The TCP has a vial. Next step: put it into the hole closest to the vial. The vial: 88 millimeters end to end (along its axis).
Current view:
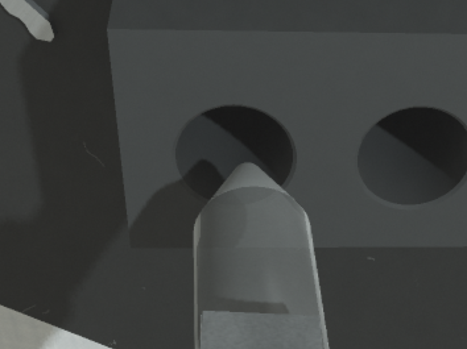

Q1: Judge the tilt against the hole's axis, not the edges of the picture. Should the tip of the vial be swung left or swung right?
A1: It should be swung right.

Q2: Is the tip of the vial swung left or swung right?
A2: It's swung left.

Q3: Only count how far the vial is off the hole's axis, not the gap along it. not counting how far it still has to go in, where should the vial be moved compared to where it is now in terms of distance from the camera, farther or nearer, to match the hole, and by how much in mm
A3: farther, 2.0 mm

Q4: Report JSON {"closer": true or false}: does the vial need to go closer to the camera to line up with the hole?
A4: {"closer": false}

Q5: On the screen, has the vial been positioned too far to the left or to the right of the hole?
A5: It has been positioned too far to the right.

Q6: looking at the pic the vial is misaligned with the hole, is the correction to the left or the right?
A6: to the left

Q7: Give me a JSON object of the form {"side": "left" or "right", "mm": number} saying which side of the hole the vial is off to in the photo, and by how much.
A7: {"side": "right", "mm": 2.5}
